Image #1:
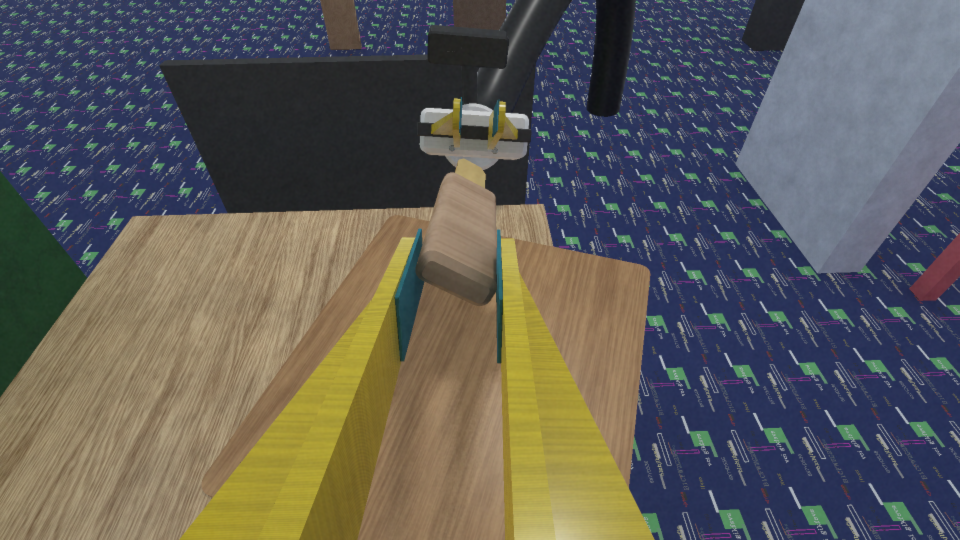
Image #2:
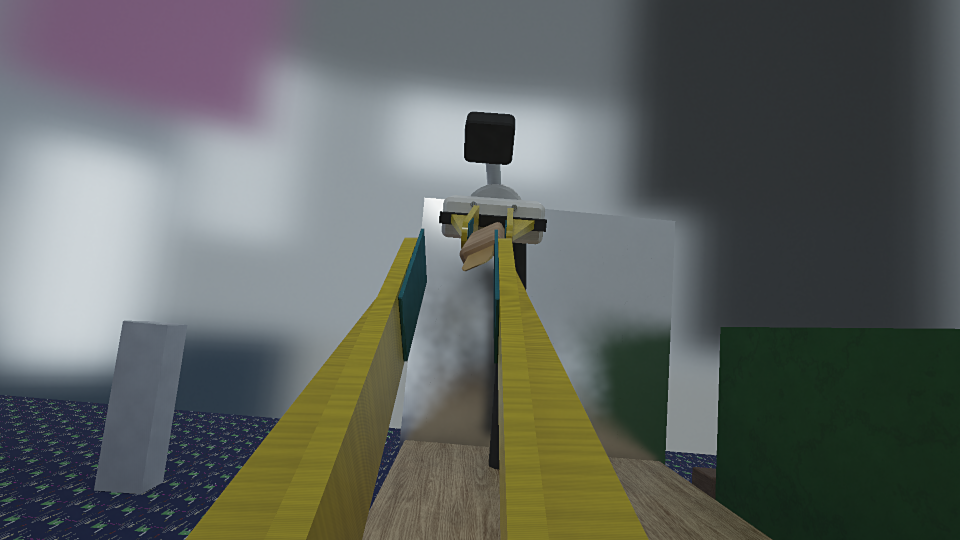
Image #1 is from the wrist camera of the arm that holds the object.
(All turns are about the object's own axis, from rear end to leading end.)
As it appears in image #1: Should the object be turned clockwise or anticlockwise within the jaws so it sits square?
Anticlockwise
